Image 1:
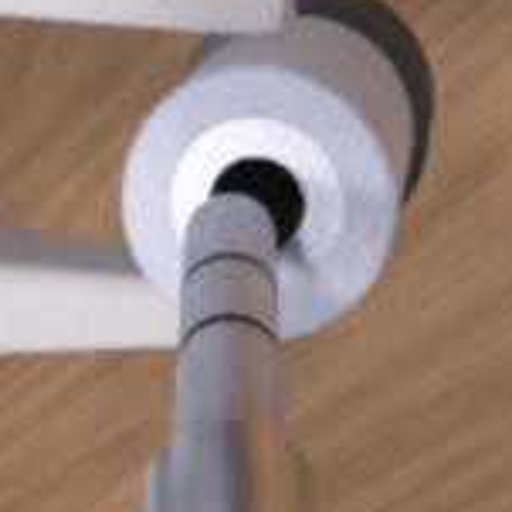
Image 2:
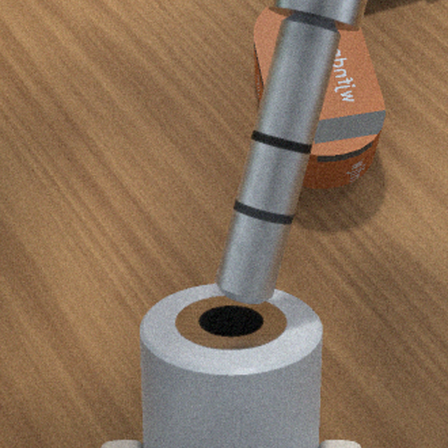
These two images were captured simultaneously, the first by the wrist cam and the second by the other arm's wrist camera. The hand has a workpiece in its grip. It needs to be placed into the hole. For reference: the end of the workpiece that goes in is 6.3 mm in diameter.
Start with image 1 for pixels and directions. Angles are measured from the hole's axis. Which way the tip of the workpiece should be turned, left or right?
It should be turned to the right.
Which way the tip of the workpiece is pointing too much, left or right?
It points too much to the left.
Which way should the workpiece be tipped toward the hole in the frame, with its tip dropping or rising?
dropping
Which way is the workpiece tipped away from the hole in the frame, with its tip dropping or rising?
rising
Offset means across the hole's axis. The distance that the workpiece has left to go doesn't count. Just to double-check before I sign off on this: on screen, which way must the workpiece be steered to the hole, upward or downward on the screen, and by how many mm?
Upward, 1 mm
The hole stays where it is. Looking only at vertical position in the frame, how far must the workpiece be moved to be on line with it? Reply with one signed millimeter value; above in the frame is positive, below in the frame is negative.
+1 mm
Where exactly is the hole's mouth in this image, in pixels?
[256, 204]
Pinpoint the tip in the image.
[228, 229]
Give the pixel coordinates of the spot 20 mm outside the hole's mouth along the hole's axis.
[215, 275]
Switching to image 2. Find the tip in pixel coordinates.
[241, 296]
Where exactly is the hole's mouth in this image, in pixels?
[231, 320]
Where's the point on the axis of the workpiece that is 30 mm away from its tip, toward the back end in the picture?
[313, 19]
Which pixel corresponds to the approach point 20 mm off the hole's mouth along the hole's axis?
[231, 143]
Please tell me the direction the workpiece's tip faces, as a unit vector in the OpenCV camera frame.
[-0.25, 0.97, 0.08]
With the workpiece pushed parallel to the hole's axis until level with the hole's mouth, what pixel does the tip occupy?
[241, 327]
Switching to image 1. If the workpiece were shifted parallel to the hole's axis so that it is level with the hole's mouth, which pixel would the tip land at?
[235, 217]
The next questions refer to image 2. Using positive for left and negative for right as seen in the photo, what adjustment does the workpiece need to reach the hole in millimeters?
+1 mm
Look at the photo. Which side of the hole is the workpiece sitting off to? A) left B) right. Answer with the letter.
B
